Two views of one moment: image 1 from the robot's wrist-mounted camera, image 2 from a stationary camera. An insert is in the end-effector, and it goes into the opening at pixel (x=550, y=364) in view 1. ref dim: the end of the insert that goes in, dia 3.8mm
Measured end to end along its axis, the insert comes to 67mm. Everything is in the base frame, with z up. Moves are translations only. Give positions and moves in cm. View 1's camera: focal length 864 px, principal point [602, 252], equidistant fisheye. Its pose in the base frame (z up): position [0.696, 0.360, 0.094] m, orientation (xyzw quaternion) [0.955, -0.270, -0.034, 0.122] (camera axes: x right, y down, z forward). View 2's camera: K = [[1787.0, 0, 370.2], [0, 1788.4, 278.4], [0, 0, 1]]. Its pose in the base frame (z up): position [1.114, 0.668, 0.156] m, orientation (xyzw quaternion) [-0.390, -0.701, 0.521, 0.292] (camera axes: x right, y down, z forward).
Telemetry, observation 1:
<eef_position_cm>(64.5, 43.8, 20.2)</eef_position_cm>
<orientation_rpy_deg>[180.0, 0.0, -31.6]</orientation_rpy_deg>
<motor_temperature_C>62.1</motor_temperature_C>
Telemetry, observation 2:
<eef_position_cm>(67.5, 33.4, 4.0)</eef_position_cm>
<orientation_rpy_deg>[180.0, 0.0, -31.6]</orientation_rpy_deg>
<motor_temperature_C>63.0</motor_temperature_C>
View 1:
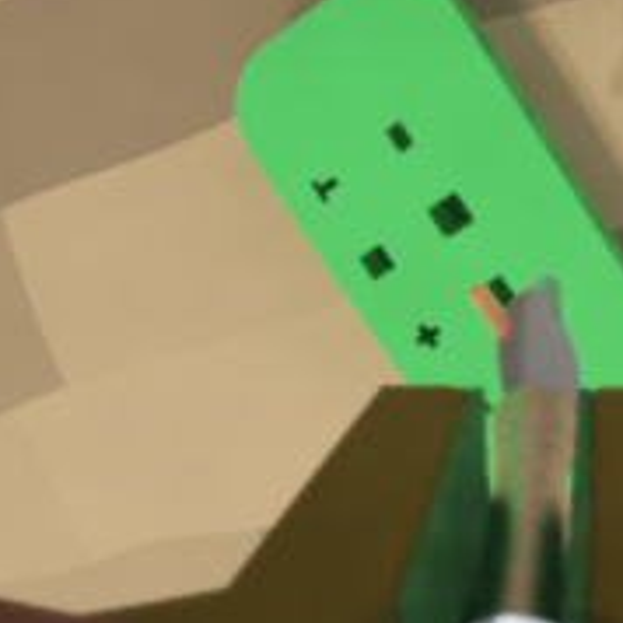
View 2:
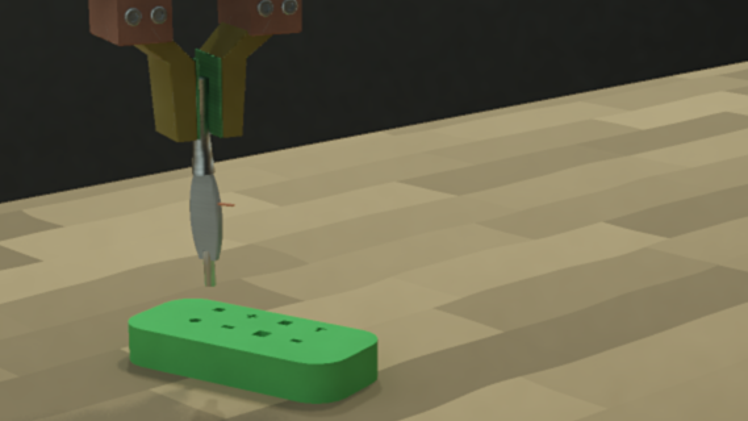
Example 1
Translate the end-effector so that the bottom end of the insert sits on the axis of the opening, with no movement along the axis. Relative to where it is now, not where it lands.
(-1.0, -1.4, 0.0)
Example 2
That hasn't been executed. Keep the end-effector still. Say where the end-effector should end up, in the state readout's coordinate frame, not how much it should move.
(67.5, 33.4, 4.0)
